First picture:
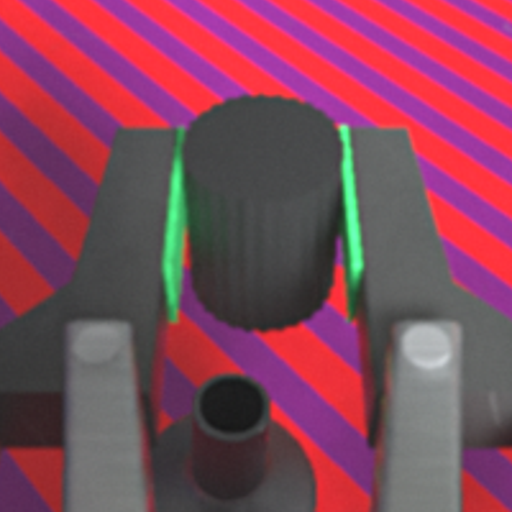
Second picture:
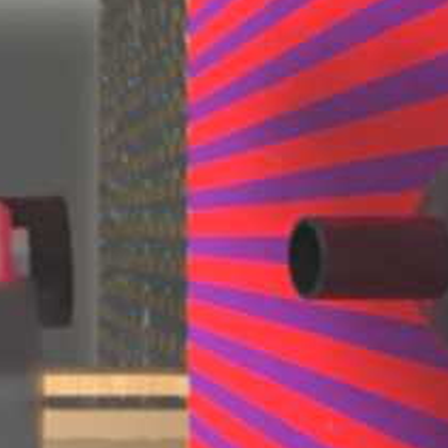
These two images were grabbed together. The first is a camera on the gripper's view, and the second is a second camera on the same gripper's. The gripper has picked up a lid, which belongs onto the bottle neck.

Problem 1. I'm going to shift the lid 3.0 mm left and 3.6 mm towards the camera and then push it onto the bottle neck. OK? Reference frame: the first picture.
Not yet. That move goes the wrong way. Swing the lid's back end 4 degrees right, pivoting on its leading end. Shift the lid 3.0 mm left and 3.6 mm away from the camera. Then guide it straight on.
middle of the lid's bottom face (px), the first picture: (262,274)
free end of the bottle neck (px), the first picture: (232,404)
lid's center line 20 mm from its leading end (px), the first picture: (262,168)
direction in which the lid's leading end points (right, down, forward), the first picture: [0.00, 0.75, 0.66]
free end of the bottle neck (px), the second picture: (304,257)
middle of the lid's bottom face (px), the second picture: (65,260)
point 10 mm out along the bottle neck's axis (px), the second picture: (240,257)
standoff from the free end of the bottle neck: 37.8 mm
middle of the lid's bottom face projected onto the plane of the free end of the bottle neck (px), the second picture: (318,261)
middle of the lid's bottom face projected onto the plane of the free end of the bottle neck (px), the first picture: (248,425)
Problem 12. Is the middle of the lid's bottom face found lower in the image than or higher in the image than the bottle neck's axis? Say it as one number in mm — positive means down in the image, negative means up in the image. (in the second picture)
0.6
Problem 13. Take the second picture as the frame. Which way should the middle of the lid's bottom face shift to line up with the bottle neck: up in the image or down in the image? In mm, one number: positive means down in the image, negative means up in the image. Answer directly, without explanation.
-0.6
